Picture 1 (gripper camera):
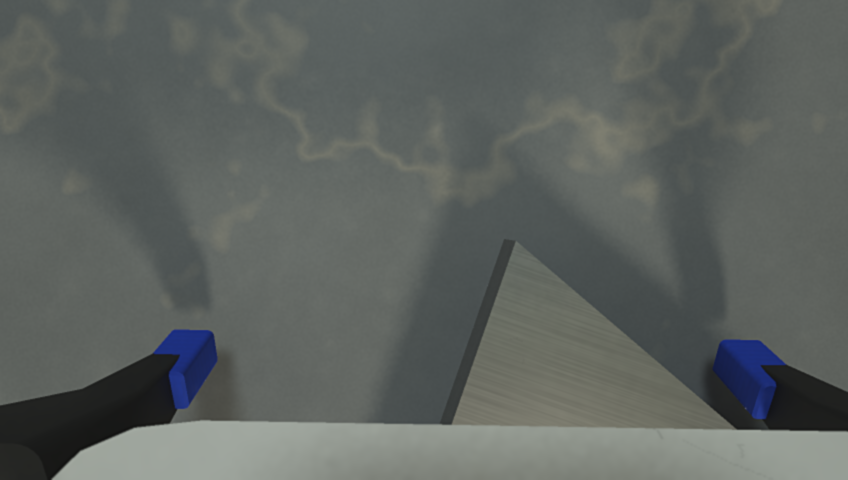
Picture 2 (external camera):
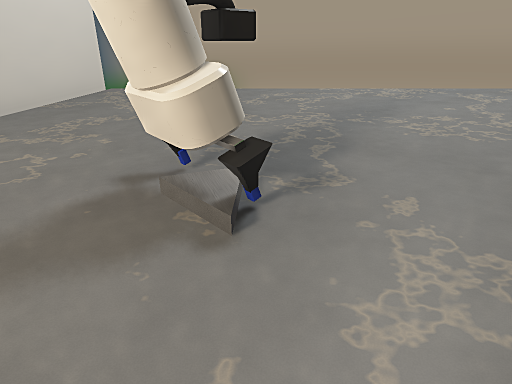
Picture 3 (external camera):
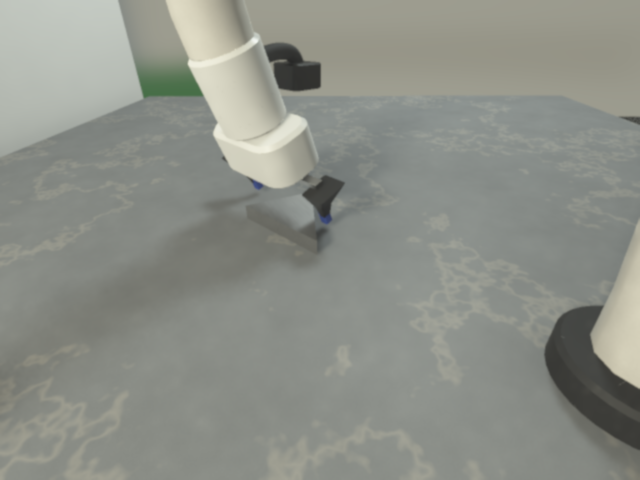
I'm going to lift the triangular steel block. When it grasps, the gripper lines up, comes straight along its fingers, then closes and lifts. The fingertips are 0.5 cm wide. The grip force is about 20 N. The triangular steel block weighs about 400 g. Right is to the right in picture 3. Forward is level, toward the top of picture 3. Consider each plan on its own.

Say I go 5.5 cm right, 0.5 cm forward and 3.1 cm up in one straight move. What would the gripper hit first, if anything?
Nothing

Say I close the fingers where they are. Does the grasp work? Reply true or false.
false

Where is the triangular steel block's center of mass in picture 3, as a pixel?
[290, 217]

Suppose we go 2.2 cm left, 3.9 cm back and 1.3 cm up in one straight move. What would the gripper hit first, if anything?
The triangular steel block
